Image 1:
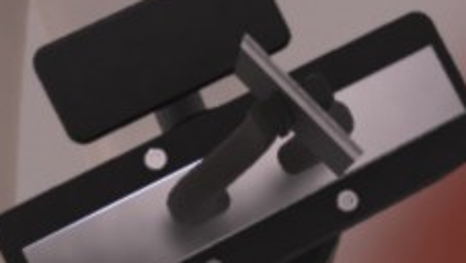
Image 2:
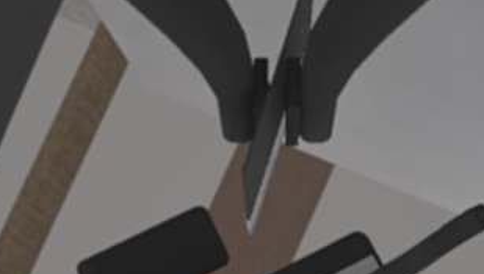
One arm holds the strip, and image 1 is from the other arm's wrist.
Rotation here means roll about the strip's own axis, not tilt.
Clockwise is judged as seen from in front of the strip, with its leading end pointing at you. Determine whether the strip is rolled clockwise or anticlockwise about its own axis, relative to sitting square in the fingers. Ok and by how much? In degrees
anticlockwise, 17°
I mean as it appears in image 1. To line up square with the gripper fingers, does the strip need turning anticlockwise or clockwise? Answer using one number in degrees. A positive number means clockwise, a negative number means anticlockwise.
17
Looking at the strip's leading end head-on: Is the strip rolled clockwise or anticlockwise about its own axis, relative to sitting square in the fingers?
anticlockwise
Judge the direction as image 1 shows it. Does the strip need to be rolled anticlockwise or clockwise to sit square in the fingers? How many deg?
clockwise, 17°
